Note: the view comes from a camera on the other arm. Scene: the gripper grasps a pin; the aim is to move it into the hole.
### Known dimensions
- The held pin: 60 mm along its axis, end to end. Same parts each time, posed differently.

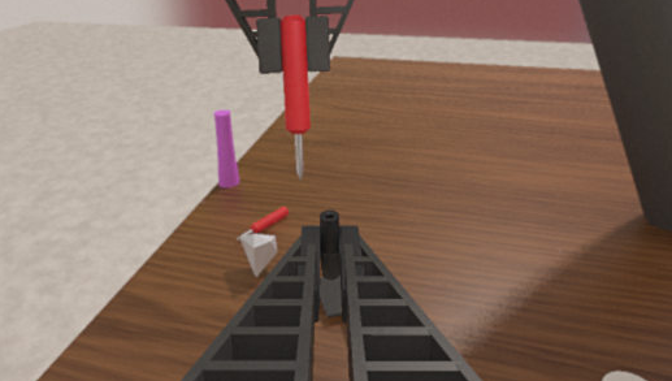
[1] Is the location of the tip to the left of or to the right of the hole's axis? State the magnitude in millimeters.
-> left, 9.7 mm

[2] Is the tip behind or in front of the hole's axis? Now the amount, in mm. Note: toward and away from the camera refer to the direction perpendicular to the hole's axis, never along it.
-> behind, 20.0 mm

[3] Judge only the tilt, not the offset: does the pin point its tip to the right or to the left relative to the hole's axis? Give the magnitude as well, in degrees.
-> right, 0.5°
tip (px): (300, 180)
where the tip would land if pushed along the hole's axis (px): (300, 185)
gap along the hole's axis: 2.4 mm

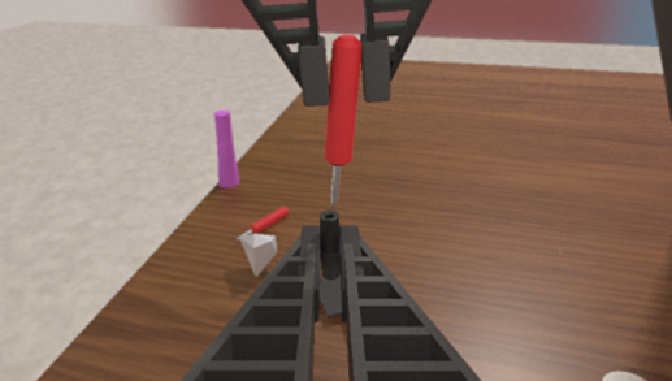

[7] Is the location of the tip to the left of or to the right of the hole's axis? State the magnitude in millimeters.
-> right, 1.5 mm

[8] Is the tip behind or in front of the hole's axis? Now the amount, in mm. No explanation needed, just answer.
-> behind, 2.6 mm

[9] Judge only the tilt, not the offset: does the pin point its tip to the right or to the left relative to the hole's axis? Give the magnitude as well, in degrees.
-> left, 5.1°
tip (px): (333, 208)
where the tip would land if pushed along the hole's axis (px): (333, 211)
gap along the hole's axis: 1.0 mm
